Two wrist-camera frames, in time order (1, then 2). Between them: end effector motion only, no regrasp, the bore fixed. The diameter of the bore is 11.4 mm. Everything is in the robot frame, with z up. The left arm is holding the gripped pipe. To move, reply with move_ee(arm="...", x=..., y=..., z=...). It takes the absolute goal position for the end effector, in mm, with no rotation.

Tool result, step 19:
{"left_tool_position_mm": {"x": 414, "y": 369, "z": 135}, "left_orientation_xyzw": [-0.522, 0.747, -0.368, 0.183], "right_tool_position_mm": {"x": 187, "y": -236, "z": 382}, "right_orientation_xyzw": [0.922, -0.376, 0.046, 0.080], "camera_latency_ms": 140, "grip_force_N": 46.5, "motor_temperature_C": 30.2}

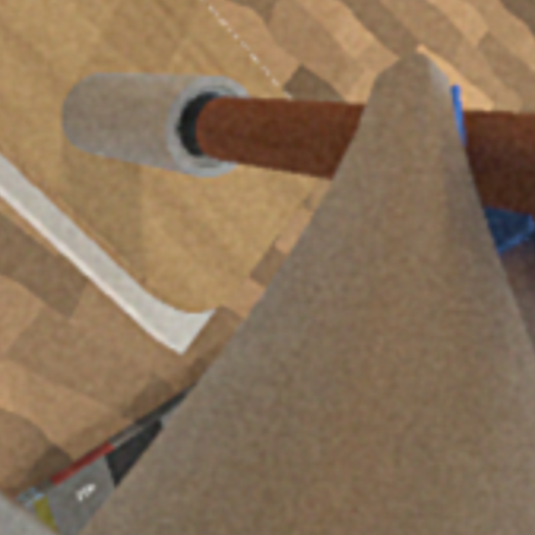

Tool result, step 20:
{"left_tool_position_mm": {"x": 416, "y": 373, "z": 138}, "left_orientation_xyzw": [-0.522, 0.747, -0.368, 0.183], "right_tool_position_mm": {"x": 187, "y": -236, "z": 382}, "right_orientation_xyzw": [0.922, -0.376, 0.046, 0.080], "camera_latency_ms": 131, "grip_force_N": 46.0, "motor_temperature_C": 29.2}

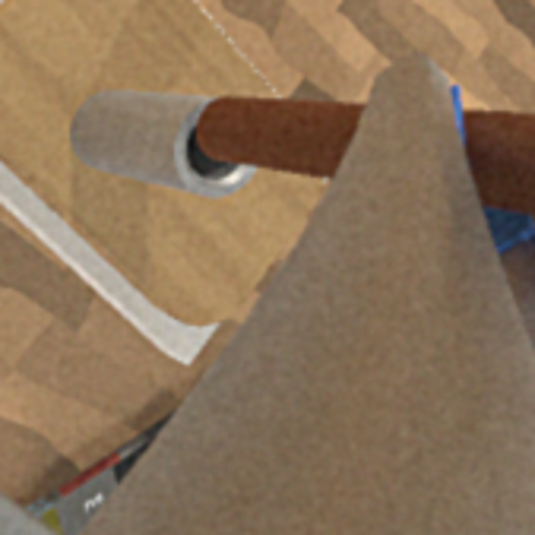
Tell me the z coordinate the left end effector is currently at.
138
